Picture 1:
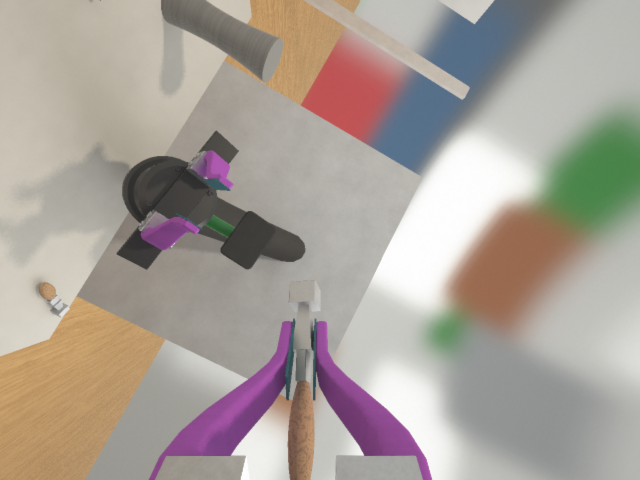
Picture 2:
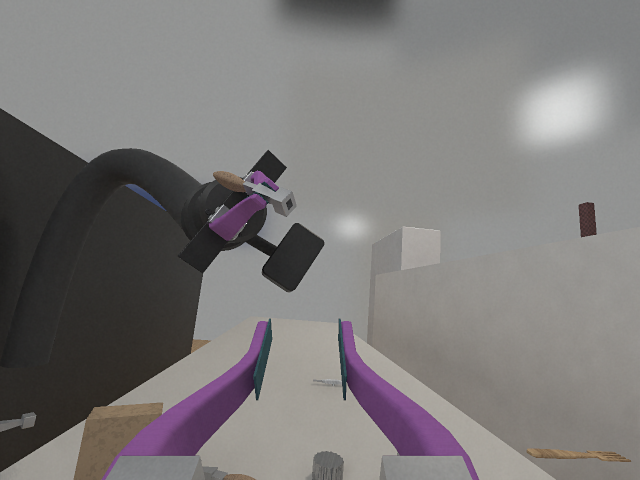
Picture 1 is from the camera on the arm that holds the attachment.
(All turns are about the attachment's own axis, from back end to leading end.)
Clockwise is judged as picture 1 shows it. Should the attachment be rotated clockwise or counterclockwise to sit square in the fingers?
Clockwise
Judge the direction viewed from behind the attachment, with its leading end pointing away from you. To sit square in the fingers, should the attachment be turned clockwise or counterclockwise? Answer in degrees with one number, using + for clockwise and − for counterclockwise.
10
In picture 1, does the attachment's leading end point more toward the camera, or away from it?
Away
